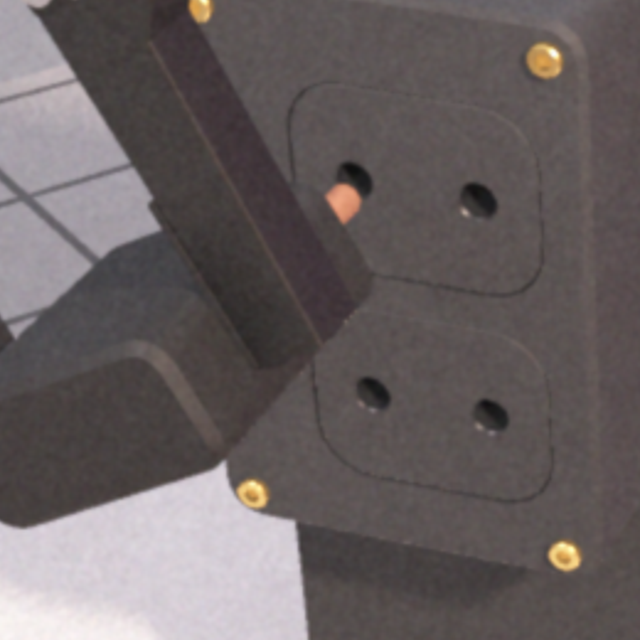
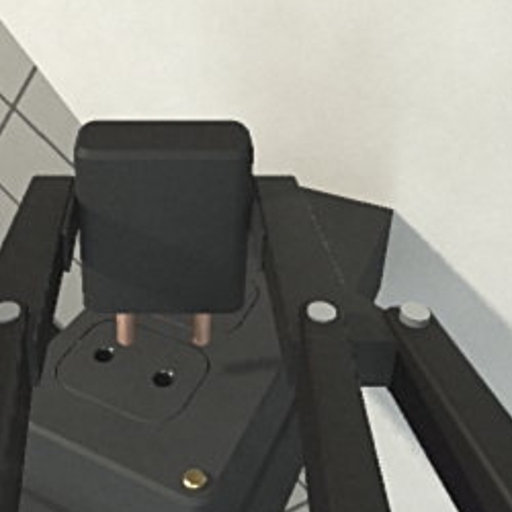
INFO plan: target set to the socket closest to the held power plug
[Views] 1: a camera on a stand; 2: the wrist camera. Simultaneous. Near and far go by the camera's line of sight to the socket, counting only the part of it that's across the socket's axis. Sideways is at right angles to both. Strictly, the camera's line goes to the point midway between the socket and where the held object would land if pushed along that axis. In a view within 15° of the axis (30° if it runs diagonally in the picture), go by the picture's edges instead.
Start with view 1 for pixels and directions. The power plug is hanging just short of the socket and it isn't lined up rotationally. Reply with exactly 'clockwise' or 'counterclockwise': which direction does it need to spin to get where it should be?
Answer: clockwise
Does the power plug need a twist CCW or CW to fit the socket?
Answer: It needs a 29° twist CW.
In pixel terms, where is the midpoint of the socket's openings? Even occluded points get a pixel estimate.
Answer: (414, 191)
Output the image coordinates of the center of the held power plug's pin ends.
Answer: (293, 216)
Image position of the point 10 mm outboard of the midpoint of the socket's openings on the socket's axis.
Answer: (384, 224)
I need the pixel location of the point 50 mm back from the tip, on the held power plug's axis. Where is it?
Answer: (105, 408)
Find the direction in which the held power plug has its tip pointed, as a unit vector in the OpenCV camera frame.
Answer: [0.26, -0.51, 0.82]
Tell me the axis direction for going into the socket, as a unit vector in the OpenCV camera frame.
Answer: [0.26, -0.51, 0.82]
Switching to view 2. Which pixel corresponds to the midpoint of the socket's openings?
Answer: (132, 366)
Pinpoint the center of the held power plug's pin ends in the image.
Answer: (163, 340)
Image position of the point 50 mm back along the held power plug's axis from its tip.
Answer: (163, 167)
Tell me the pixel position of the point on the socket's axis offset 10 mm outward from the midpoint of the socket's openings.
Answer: (132, 338)
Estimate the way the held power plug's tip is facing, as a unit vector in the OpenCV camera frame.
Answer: [0.00, 0.90, 0.44]
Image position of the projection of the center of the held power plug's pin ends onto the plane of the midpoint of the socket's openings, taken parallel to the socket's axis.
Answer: (163, 385)
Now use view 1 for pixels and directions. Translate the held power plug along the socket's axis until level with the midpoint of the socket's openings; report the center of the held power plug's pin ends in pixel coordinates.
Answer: (343, 166)
